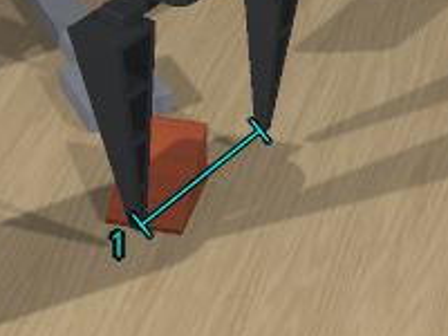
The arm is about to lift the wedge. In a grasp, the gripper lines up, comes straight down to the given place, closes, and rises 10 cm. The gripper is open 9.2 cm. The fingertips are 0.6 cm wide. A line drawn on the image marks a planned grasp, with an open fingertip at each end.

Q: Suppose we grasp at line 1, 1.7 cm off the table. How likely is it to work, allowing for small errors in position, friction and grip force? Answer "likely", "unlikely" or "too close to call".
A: unlikely
